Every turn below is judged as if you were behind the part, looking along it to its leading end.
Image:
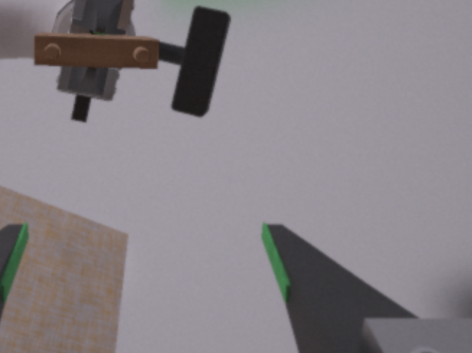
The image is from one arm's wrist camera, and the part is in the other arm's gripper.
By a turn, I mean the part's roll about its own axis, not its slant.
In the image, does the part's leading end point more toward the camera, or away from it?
Toward
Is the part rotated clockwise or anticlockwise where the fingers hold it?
Clockwise
